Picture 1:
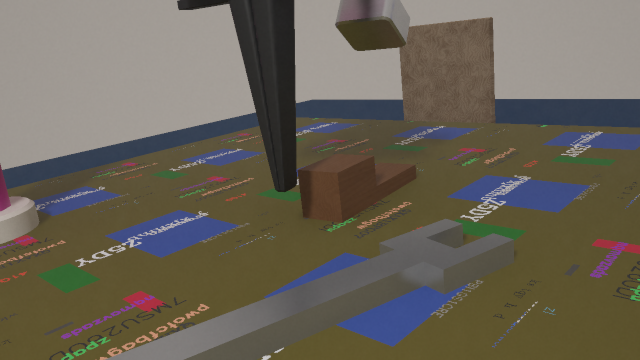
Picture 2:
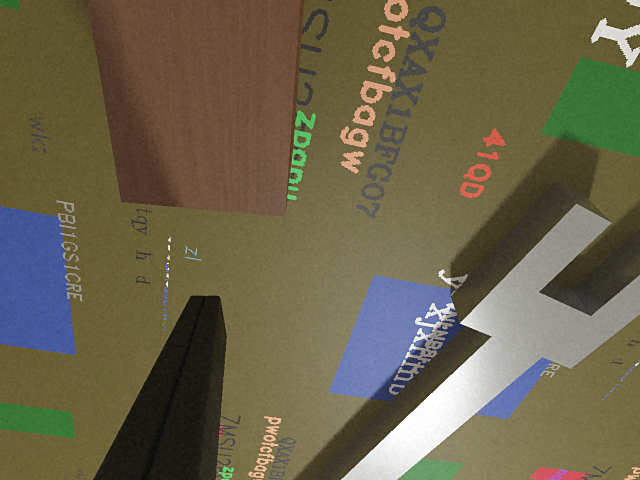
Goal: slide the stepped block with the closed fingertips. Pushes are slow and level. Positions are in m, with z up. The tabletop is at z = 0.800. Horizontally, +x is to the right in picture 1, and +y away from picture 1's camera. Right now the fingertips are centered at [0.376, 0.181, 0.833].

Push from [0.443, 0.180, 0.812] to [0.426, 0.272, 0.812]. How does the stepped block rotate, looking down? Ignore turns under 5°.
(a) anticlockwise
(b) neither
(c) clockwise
a
